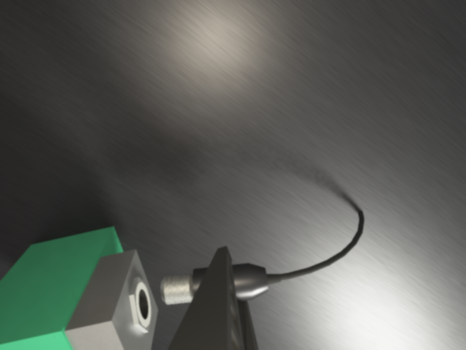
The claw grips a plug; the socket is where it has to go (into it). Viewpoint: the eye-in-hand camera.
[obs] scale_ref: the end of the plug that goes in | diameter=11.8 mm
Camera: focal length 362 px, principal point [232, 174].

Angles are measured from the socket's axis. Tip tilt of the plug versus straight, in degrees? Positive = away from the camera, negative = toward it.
-3°
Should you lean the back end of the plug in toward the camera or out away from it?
toward
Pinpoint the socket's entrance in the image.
[143, 304]
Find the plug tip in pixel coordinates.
[162, 290]
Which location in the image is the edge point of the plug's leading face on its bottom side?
[163, 300]
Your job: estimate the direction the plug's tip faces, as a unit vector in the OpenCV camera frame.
[-0.99, 0.10, -0.01]
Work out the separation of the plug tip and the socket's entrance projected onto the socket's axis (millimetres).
8.1 mm
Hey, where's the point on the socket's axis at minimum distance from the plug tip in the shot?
[162, 300]
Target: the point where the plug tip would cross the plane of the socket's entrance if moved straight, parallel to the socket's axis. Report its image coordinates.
[144, 294]
